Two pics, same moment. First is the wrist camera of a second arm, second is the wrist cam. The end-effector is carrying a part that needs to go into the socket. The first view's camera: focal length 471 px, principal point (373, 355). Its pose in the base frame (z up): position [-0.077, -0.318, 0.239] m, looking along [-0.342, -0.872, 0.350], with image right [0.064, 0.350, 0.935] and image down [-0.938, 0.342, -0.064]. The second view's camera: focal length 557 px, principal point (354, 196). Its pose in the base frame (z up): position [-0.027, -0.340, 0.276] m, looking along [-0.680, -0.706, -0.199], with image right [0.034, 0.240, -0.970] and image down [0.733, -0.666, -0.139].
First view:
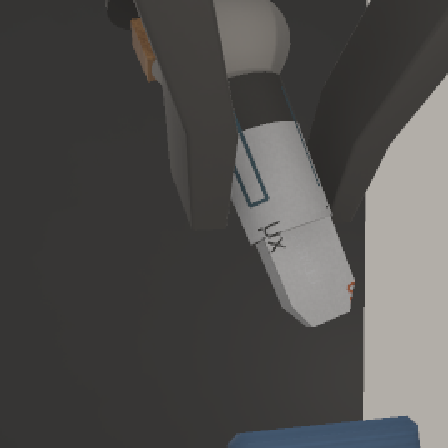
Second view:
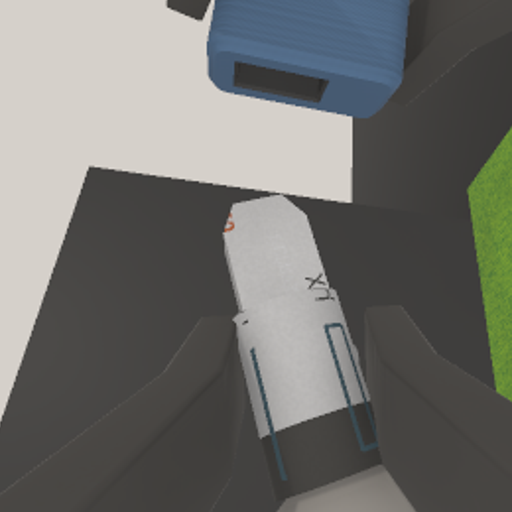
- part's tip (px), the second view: (257, 205)

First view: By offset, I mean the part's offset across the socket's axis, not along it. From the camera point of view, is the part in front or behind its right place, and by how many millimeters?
Behind, 5.5 mm

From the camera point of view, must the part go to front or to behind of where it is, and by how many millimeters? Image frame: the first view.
To front, 5.5 mm
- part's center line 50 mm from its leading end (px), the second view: (321, 437)

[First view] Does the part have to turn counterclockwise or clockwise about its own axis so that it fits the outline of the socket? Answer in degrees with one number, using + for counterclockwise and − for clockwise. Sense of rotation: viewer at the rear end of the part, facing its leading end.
-2
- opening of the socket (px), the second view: (279, 83)
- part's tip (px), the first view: (327, 319)
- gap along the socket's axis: 27.4 mm

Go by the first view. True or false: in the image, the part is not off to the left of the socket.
False

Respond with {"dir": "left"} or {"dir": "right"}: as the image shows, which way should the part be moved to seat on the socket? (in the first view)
{"dir": "right"}

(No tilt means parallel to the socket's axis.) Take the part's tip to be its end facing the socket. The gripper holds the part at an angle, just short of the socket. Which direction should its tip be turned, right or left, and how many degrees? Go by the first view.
Left, 16 degrees
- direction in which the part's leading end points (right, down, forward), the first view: [0.34, 0.91, 0.23]
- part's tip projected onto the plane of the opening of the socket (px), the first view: (337, 423)
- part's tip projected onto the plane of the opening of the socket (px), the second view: (274, 92)

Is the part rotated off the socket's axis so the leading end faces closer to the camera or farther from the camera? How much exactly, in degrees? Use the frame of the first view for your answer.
farther, 21°

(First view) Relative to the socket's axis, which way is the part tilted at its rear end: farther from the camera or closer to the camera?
closer
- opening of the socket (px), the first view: (340, 423)
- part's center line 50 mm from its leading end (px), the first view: (250, 125)

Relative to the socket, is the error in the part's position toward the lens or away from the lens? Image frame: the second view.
Away from the lens
